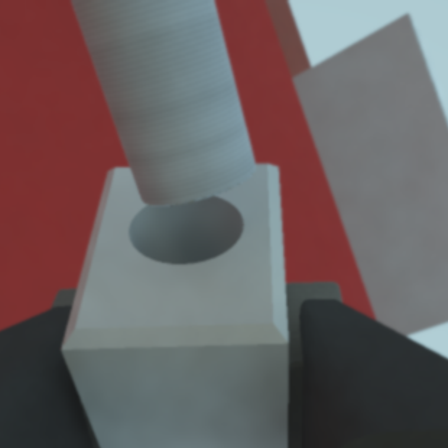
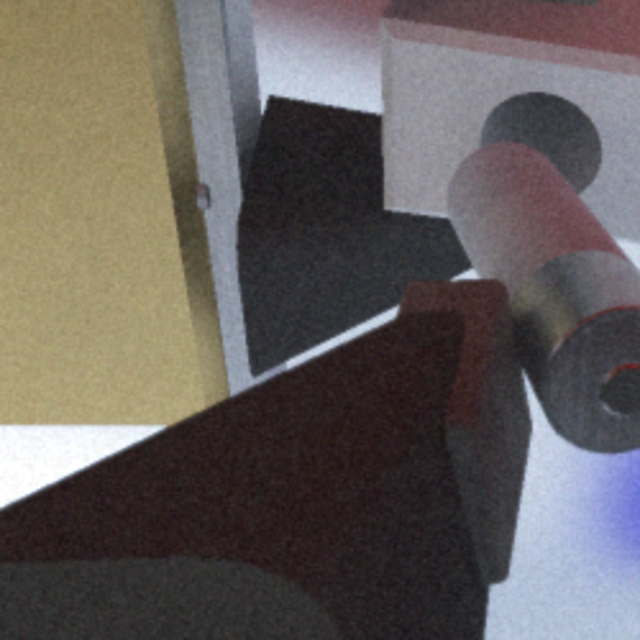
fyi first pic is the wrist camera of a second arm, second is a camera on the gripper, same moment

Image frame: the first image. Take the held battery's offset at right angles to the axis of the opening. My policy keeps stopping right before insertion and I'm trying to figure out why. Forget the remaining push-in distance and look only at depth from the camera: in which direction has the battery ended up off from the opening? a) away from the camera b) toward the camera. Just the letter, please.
b

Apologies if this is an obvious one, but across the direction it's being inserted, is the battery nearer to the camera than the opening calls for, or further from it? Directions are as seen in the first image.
nearer

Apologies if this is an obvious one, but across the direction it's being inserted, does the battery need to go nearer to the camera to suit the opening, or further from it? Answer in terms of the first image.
further

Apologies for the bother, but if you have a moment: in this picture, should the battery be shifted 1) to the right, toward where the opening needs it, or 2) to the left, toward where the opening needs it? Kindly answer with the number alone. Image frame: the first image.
2

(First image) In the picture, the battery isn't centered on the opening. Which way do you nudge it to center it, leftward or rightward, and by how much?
Leftward, 2.3 mm

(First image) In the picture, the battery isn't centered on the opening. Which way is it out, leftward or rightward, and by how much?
Rightward, 2.3 mm

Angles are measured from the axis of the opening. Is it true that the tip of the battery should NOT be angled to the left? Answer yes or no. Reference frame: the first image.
no

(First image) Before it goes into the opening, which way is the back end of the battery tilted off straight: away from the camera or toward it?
The back end is tilted 19.6° away from the camera.

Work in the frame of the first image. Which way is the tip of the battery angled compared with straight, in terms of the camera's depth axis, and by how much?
Toward the camera, 19.6°
